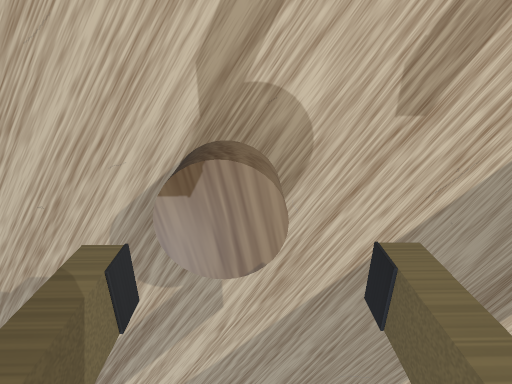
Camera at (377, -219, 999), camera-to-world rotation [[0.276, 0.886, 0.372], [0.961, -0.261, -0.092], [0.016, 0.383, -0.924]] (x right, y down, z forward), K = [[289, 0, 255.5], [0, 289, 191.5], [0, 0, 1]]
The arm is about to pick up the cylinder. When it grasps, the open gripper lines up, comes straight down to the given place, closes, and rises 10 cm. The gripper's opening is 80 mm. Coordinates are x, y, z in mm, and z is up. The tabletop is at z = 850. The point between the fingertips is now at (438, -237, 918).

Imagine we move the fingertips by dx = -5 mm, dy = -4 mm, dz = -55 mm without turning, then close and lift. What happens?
It's held firmly, and lifts cleanly.

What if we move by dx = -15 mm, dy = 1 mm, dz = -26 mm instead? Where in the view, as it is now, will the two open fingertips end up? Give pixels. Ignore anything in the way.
(145, 200) and (342, 199)

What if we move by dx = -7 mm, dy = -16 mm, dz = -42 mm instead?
(129, 211) and (298, 210)

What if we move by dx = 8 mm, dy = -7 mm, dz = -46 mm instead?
(161, 229) and (321, 228)

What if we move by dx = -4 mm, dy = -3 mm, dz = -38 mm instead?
(155, 214) and (329, 213)
